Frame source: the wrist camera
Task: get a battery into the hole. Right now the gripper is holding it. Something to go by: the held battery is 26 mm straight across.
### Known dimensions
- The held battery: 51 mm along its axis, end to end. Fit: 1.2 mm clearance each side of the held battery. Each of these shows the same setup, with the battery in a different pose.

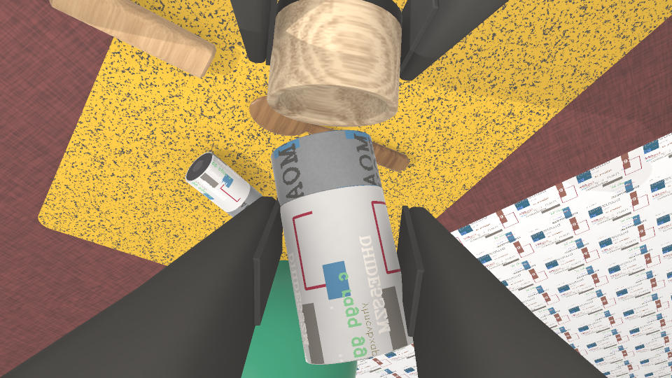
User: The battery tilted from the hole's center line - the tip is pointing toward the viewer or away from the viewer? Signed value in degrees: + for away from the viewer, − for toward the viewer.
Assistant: 4
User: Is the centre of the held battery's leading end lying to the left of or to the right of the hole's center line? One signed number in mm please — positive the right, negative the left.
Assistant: -2
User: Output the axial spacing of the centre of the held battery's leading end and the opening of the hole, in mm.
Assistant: 11

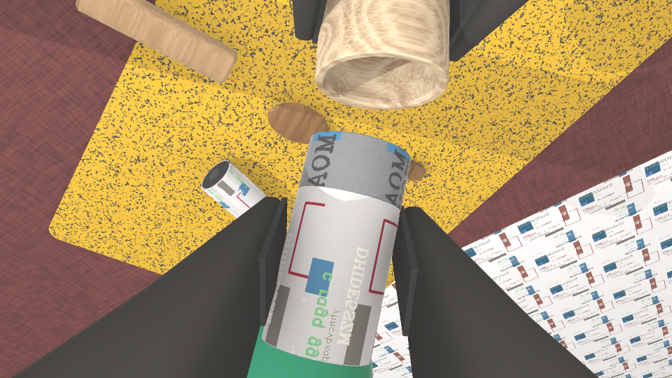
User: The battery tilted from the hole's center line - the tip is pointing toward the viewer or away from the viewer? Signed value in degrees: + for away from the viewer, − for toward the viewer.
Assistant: -1
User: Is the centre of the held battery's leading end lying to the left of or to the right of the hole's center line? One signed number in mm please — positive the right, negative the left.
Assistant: -4
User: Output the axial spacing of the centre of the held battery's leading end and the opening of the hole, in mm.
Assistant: 17

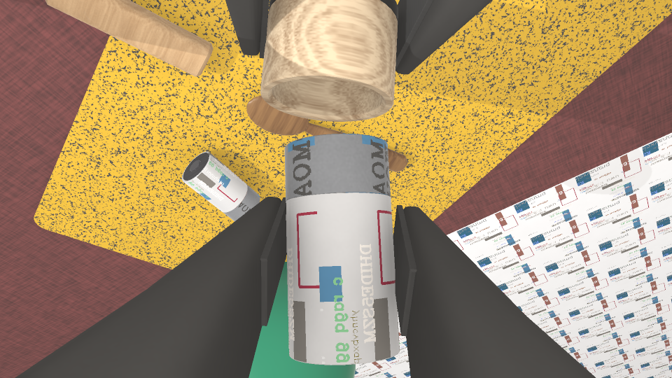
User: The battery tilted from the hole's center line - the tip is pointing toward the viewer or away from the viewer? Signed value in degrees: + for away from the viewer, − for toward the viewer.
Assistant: 0
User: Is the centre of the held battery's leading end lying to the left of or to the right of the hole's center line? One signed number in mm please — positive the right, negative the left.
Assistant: 3
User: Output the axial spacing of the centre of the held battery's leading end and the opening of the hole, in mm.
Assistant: 12

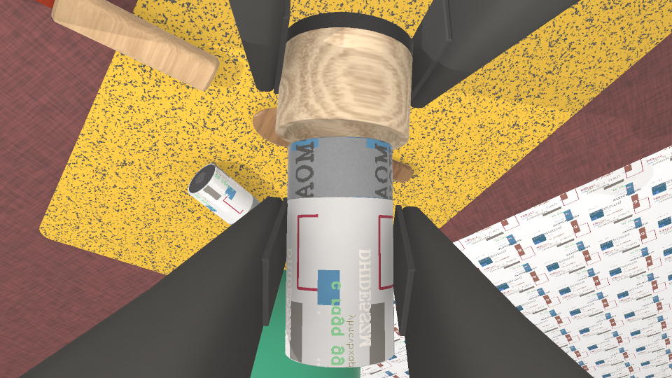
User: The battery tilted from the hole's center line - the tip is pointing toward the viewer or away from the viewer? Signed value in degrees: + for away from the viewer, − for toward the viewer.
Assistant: -3
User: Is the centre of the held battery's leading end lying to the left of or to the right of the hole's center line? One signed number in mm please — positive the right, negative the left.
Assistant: 0
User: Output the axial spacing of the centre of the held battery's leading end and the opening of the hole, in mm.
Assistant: 3

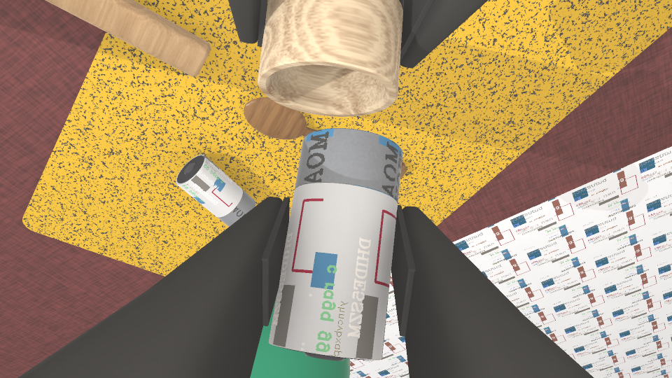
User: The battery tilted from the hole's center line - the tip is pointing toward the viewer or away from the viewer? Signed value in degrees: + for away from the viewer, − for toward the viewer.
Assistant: 6
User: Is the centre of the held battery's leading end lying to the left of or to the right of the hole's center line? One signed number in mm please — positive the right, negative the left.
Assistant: 8
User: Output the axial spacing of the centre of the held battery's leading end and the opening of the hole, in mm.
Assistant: 11

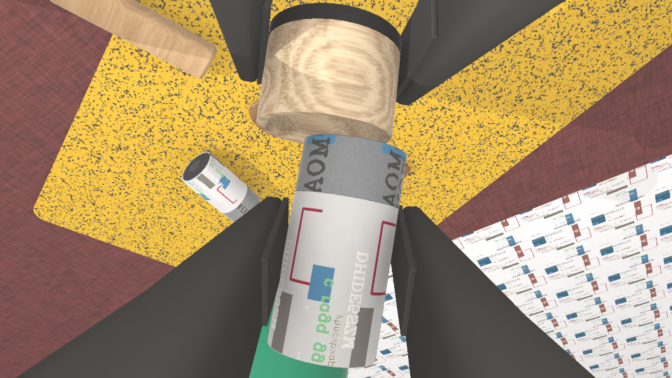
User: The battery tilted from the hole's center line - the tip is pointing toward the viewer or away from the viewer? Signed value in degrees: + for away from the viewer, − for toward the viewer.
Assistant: -1
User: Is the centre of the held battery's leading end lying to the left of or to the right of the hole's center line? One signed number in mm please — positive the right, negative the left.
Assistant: 8
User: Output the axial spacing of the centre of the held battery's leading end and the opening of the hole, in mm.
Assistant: 3

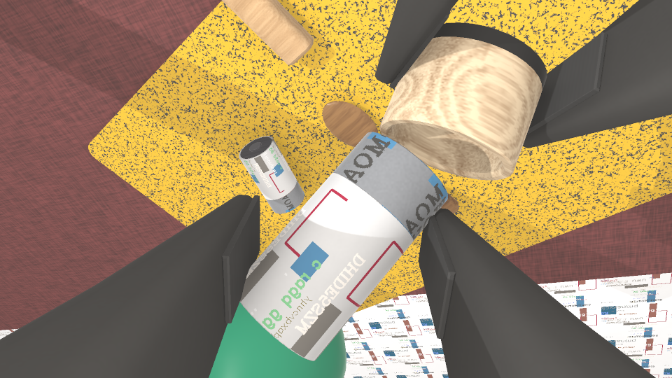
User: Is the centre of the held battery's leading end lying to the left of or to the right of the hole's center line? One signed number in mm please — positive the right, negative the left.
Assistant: -7
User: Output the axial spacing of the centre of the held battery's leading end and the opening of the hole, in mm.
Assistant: 6

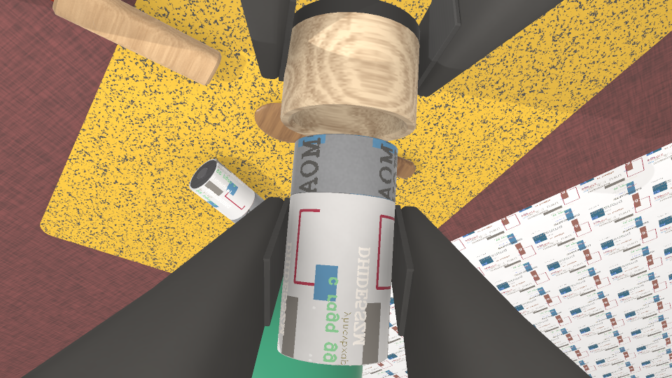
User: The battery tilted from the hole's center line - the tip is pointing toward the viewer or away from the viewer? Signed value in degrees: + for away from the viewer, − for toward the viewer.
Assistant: 0
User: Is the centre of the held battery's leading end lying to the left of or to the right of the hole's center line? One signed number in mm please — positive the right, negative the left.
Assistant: 0
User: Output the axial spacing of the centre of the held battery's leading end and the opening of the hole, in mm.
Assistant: 5
